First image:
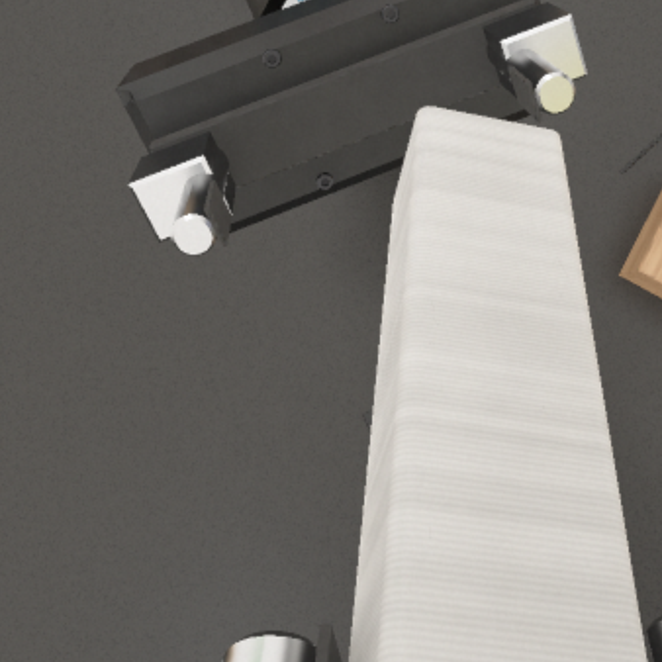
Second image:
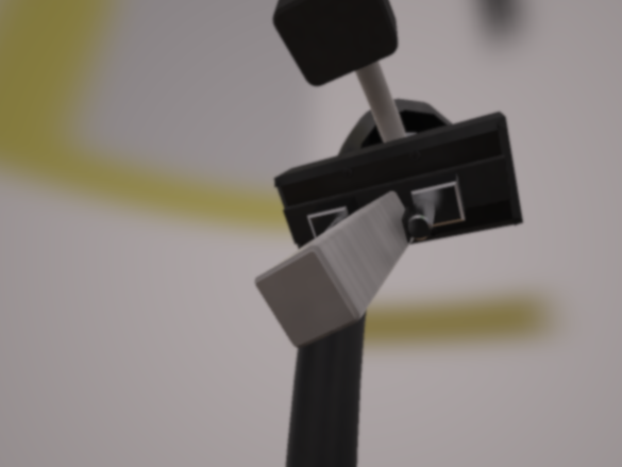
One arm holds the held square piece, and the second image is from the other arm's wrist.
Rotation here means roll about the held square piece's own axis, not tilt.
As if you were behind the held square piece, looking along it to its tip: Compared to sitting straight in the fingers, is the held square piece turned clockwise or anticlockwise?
Clockwise

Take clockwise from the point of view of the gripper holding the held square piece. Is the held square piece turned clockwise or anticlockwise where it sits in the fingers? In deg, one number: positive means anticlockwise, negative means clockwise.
-17

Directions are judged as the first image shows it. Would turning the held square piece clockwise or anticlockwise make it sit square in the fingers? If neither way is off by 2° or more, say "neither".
Anticlockwise
